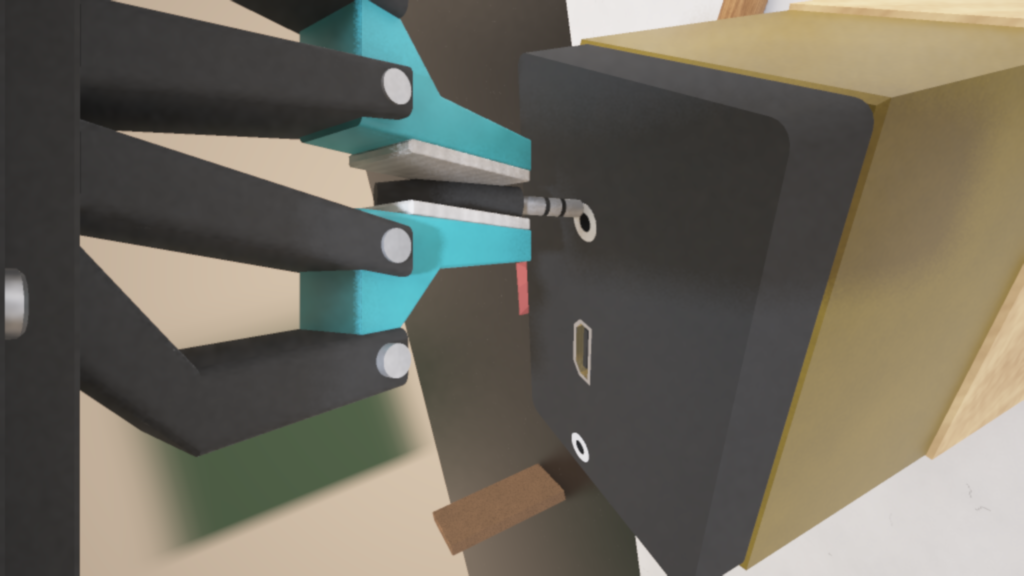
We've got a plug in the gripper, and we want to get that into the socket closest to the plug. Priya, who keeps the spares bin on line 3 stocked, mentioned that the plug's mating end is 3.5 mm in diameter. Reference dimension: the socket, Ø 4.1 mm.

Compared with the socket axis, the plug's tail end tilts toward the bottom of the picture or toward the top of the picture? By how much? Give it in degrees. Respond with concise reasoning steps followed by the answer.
Tip at [580, 208]
30 mm back along its center line: [434, 199]
If it were straight, that would be at [441, 247]
The difference has a component of 47.6 px toward the top of the picture
At about 5.61 px/mm, that's 47.6 / 5.61 = 8.5 mm
Its tail end leans asin(8.5 / 30) = 16° that way, so its tip points toward the bottom of the picture
Answer: Up, 16°

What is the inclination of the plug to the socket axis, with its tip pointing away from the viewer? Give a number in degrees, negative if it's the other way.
1

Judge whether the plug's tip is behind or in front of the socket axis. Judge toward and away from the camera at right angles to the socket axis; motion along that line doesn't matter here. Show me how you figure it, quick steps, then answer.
Tip at [580, 208], socket at [584, 222]
Gap along the axis ≈ 0.5 mm
Pushed straight in, it lands at [582, 208]
Its miss has a component of 1.6 px toward the viewer
Scale that way ≈ 2.56 px/mm
Offset = 1.6 / 2.56 = 0.6 mm
Answer: In front

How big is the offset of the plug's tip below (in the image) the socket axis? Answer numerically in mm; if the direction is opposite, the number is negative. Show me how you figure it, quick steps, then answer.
Tip at [580, 208], socket at [584, 222]
Gap along the axis ≈ 0.5 mm
Pushed straight in, it lands at [582, 208]
Its miss has a component of 14.2 px toward the top of the picture
Scale that way ≈ 4.98 px/mm
Offset = 14.2 / 4.98 = 2.9 mm
Answer: -2.9

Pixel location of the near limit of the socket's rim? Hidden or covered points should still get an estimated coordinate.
[590, 221]

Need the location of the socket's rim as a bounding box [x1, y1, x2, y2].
[579, 212, 590, 232]

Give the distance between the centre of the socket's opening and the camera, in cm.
11.3 cm

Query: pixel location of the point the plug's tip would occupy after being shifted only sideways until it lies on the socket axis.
[582, 223]
